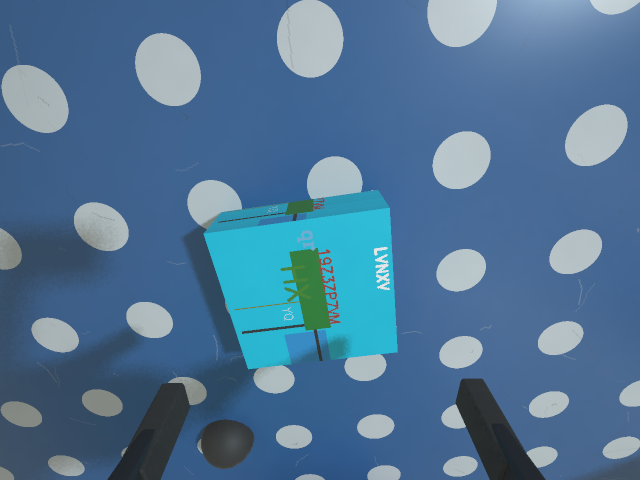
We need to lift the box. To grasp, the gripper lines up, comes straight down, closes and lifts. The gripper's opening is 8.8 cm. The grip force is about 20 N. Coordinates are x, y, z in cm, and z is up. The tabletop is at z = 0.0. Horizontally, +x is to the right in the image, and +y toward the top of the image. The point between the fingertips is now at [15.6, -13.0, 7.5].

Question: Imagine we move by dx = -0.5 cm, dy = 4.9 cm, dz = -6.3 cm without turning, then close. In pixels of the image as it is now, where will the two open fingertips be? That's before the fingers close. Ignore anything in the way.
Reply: [212, 195] and [409, 192]

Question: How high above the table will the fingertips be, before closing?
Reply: 1.2 cm

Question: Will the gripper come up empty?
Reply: Yes

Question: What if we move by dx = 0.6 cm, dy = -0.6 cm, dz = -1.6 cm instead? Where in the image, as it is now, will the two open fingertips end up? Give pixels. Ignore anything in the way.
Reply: [221, 369] and [451, 365]

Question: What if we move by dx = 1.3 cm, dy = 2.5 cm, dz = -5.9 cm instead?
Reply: [255, 247] and [443, 244]

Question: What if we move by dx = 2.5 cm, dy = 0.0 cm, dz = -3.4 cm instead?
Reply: [276, 325] and [483, 322]

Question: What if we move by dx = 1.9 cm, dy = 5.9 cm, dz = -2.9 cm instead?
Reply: [246, 194] and [510, 189]

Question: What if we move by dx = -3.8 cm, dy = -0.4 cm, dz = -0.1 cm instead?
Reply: [76, 402] and [341, 398]

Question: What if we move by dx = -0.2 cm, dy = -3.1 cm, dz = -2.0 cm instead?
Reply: [213, 405] and [420, 402]

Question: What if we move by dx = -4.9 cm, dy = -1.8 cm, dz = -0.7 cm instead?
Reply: [70, 412] and [308, 409]

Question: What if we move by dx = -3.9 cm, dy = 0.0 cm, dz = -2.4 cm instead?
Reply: [112, 342] and [334, 339]
